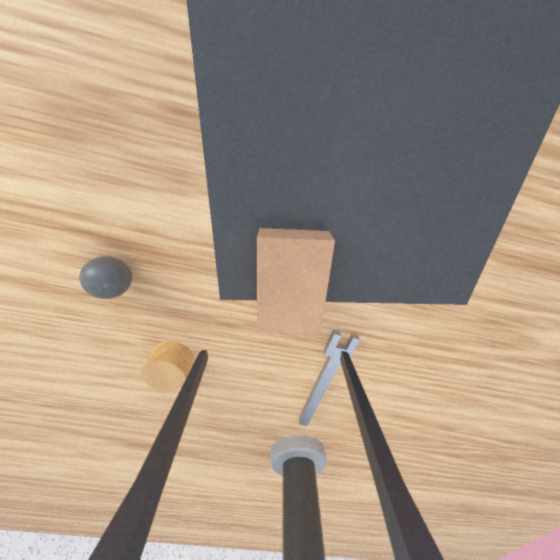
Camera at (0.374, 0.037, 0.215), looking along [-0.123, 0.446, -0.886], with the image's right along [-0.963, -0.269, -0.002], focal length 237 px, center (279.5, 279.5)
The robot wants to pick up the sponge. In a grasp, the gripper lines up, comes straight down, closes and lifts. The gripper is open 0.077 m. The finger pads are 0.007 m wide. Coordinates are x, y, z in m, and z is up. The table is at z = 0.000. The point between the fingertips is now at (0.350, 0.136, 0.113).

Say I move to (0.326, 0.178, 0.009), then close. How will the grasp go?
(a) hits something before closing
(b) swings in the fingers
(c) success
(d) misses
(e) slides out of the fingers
c
